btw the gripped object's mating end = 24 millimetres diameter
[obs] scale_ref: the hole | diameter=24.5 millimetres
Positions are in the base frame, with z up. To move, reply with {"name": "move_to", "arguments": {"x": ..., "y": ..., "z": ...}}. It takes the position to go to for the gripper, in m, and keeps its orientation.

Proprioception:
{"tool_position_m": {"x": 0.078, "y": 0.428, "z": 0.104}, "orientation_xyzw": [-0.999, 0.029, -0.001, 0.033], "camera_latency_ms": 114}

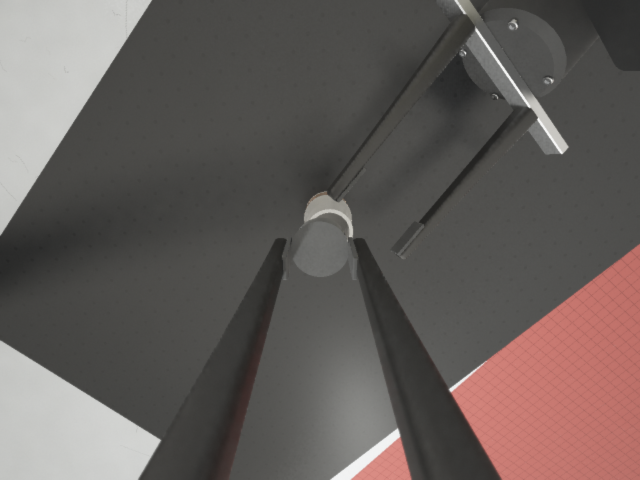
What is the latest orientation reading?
[-0.999, 0.029, -0.001, 0.033]

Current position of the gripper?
{"x": 0.078, "y": 0.428, "z": 0.104}
